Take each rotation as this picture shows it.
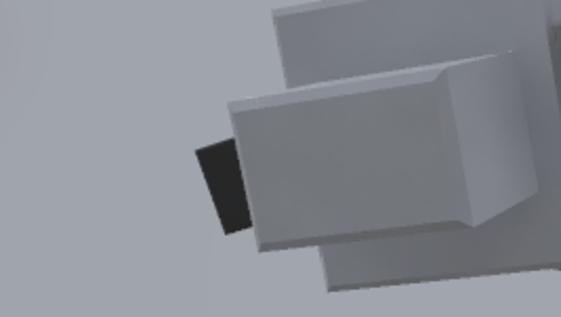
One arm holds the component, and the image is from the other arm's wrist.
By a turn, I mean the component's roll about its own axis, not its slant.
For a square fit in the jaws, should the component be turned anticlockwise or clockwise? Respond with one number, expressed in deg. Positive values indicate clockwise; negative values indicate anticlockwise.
-9
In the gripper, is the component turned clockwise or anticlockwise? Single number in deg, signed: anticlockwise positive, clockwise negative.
-9
